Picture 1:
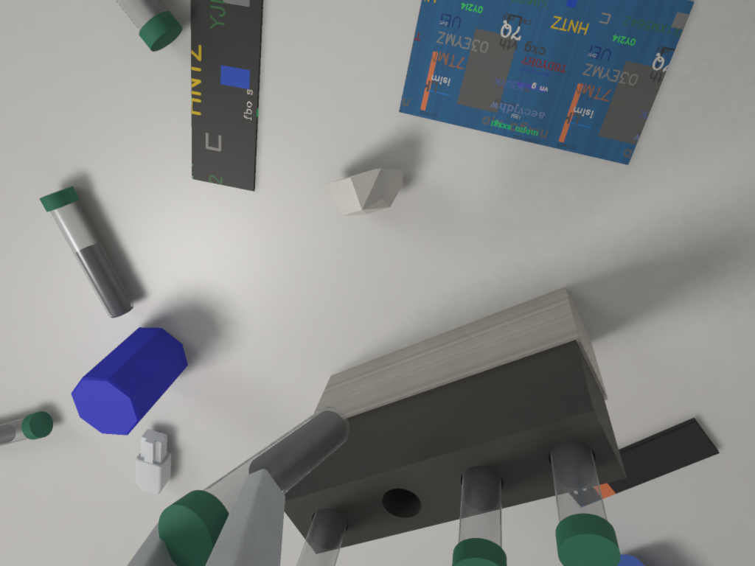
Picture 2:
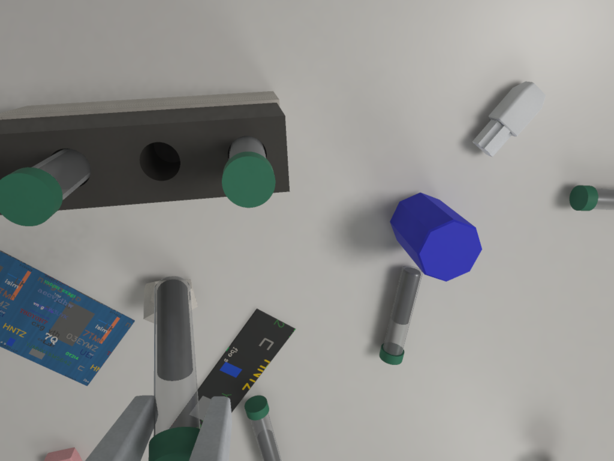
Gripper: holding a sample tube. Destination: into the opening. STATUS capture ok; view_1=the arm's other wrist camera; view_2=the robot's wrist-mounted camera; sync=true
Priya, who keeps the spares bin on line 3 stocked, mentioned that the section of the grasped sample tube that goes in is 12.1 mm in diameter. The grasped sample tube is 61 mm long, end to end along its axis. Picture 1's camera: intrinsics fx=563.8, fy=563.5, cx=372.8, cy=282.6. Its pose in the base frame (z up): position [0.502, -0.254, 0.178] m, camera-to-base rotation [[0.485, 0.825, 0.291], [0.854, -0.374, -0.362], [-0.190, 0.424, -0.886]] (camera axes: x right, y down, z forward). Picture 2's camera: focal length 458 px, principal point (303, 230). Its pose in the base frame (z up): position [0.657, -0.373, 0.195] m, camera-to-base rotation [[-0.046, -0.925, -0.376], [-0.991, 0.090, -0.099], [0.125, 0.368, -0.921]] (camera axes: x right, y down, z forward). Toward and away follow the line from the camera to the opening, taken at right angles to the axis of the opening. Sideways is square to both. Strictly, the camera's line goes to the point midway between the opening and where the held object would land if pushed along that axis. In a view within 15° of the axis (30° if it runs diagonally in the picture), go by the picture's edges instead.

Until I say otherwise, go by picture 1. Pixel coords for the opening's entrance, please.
(401, 503)

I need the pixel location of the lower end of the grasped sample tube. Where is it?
(333, 425)

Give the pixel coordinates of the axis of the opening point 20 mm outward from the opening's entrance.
(392, 553)

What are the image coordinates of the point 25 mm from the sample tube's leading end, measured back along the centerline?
(286, 461)

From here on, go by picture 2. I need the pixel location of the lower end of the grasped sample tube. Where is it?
(172, 286)

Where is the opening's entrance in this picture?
(160, 161)

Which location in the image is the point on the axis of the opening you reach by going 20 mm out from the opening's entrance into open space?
(149, 177)

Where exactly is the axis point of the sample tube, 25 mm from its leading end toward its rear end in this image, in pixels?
(174, 346)

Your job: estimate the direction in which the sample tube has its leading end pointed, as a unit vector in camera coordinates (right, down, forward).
[-0.23, -0.65, 0.72]

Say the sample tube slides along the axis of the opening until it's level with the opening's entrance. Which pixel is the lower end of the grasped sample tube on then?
(175, 274)

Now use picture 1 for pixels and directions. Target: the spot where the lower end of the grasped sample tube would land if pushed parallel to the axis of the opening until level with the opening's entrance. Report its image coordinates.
(340, 406)

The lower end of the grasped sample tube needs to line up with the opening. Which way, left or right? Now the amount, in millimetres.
27.3 mm right

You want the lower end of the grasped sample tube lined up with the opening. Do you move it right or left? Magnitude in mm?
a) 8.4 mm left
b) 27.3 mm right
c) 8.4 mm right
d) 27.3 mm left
b

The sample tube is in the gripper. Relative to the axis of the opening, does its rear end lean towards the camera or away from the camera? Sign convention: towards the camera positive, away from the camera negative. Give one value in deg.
12

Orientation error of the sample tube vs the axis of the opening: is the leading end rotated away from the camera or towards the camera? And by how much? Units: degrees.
12 deg away

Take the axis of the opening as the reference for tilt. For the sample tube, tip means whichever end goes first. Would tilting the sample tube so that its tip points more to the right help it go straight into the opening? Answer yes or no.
no

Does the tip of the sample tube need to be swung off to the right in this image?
No.

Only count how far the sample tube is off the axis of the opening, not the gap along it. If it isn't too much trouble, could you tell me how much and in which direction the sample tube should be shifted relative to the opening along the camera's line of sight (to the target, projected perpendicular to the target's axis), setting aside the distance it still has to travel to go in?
32.7 mm away from the camera

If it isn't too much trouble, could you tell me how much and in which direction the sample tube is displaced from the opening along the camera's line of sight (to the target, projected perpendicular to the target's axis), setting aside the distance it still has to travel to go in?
32.7 mm toward the camera
